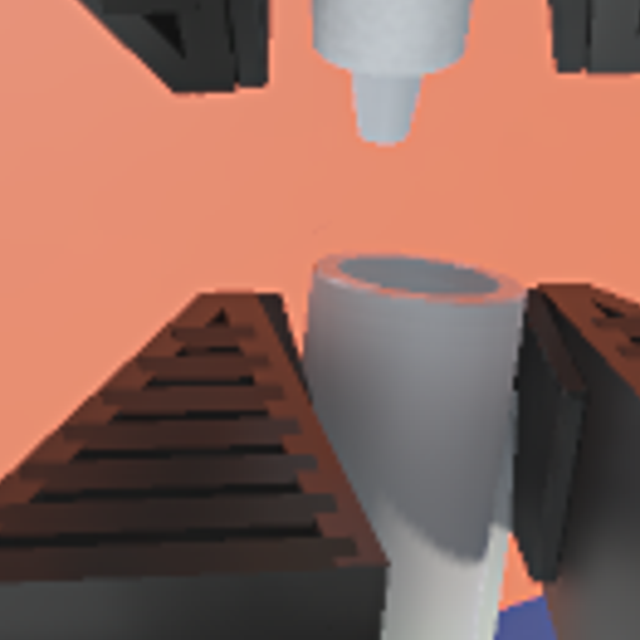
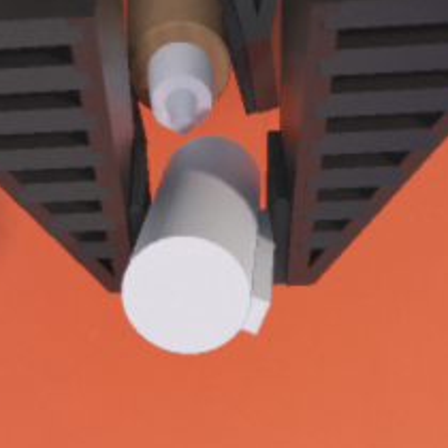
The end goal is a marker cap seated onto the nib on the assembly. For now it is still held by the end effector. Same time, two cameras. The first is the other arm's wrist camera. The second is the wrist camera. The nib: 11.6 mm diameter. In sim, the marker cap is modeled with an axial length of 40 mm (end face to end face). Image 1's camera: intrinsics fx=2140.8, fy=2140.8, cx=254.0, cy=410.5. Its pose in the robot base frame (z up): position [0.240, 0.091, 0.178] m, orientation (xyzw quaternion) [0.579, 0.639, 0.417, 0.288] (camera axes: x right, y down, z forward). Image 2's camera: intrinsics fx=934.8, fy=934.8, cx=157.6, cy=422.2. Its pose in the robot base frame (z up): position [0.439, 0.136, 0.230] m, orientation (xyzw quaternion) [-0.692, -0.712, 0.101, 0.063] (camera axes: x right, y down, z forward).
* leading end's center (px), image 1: (419, 275)
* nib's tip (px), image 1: (383, 132)
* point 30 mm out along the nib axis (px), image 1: (362, 483)
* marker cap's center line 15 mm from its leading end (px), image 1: (393, 467)
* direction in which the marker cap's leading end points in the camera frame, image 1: [0.11, -0.95, -0.28]
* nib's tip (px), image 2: (182, 125)
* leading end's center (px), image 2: (211, 184)
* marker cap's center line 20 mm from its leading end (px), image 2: (200, 233)
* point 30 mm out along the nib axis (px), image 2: (190, 240)
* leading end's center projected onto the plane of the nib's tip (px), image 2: (207, 137)
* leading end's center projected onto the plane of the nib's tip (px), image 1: (431, 113)
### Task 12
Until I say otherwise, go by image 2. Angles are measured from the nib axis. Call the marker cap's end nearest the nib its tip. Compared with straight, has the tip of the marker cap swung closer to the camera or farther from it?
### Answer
farther
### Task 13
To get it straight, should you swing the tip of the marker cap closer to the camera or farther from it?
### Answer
closer
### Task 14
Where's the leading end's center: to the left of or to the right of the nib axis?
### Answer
right
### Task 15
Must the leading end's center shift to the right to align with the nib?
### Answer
no
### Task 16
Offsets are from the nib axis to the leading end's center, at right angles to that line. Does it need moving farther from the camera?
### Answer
No.
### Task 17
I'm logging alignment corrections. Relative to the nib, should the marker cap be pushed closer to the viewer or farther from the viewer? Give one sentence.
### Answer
It should be pushed closer to the viewer.
